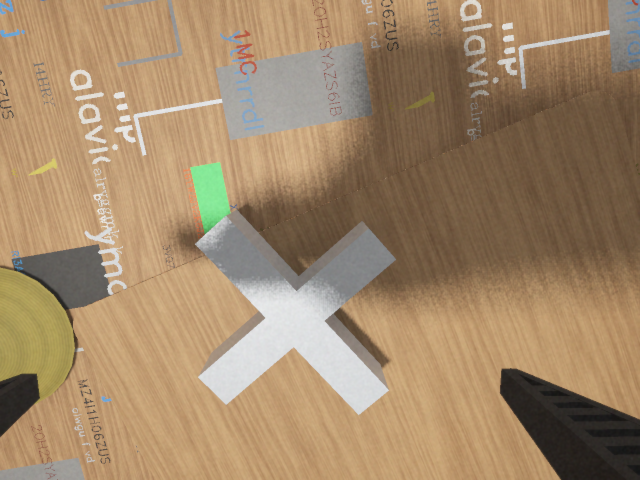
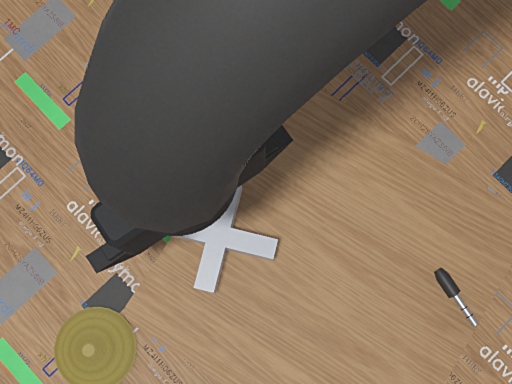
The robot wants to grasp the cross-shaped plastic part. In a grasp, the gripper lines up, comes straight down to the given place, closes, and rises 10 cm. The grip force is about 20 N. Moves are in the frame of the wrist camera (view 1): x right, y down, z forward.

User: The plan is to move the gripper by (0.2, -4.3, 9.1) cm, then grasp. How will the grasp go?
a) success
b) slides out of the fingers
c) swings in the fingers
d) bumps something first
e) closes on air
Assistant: b
